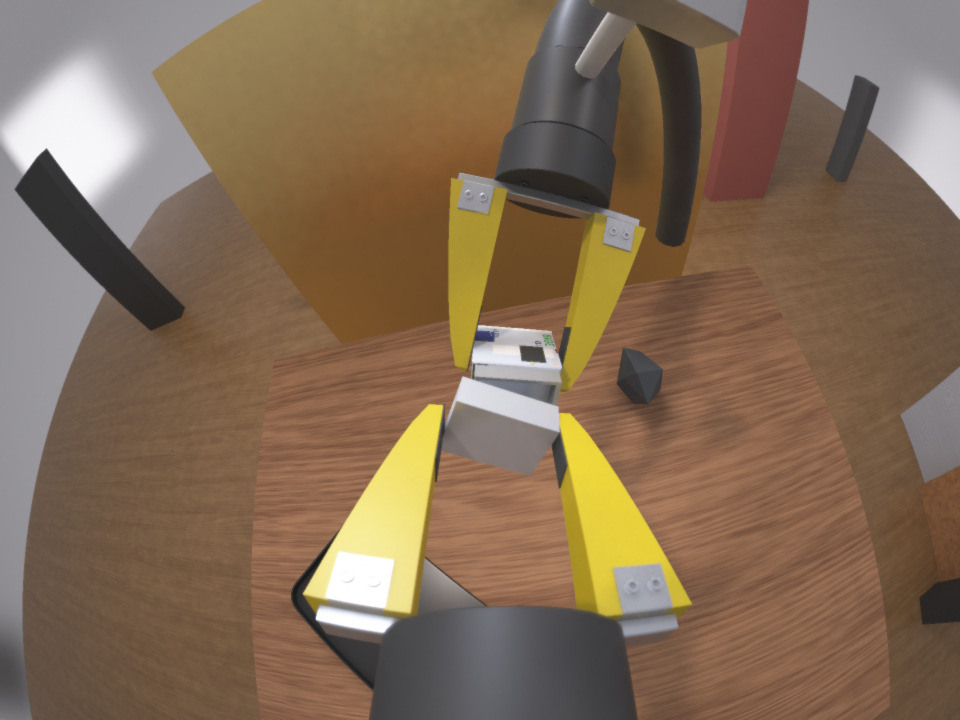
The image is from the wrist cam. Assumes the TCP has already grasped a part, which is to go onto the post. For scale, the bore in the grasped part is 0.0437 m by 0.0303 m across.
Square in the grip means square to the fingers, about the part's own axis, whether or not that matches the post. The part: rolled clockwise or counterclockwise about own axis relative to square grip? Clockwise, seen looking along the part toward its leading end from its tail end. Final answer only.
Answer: clockwise
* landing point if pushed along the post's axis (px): (499, 403)
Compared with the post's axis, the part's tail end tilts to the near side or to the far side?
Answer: far side
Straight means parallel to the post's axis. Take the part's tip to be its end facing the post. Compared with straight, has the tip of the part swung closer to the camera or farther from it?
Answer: closer
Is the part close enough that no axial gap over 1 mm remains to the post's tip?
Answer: no
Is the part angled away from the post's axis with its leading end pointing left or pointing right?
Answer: right
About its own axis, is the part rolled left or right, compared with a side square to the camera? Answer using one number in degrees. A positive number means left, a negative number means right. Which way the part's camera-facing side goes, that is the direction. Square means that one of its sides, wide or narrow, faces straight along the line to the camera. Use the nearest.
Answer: -14
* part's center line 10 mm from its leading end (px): (497, 430)
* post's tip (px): (515, 403)
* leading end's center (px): (499, 416)
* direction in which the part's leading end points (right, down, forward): [0.12, -0.57, 0.81]
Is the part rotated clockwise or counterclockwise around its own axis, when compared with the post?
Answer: clockwise
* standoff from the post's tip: 10.0 mm
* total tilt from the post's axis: 7 deg
